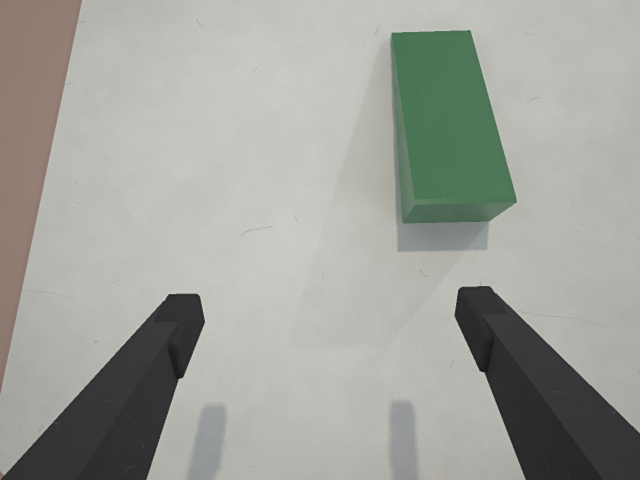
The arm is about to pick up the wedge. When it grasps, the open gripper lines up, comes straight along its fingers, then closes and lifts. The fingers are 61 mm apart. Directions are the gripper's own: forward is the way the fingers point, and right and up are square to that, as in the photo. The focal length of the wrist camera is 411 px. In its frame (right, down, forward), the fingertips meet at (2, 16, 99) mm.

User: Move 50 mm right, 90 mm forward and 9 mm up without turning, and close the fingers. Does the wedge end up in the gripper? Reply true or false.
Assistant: true

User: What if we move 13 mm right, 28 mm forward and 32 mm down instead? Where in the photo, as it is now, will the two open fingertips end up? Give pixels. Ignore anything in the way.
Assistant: (276, 334) and (457, 330)

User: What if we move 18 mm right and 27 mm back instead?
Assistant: (262, 394) and (597, 387)
